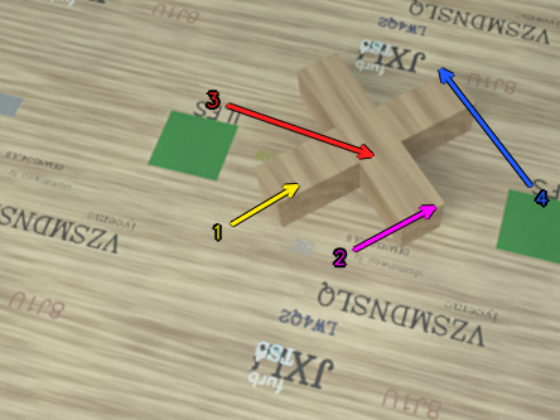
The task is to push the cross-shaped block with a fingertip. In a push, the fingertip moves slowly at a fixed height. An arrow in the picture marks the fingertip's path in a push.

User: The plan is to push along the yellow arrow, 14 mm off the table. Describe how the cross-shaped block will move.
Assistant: It slides along with almost no turn.
